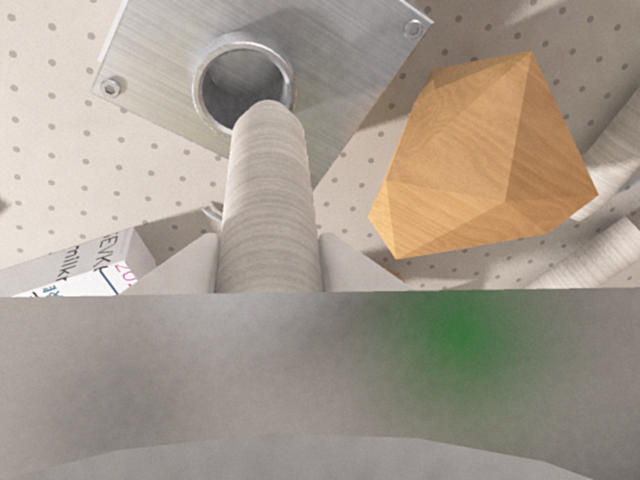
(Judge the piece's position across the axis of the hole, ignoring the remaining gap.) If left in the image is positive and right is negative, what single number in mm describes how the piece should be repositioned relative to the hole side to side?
+7 mm
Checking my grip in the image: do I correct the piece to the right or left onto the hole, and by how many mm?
Left, 7 mm
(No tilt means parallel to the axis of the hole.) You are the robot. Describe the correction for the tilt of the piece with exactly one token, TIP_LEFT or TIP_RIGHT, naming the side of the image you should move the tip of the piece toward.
TIP_LEFT
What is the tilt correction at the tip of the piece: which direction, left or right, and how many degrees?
Left, 2.4°
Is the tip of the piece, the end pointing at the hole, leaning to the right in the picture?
Yes
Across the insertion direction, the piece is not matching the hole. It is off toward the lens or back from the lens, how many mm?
Back from the lens, 8 mm.
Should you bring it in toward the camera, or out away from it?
In toward the camera
